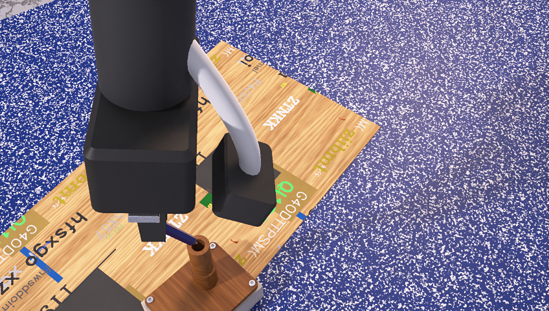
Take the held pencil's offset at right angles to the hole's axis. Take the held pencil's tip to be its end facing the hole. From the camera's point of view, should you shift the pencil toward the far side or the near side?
The far side

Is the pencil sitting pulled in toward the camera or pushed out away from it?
Pulled in toward the camera, 2.0 mm.

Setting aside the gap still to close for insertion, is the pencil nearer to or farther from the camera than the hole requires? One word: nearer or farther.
nearer

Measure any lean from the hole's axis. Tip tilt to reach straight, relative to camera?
14° toward the camera.

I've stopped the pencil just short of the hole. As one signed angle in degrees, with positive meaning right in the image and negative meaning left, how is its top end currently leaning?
-17°

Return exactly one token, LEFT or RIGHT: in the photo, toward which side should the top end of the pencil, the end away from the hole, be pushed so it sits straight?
RIGHT

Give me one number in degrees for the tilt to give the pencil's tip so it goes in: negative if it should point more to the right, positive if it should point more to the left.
+17°
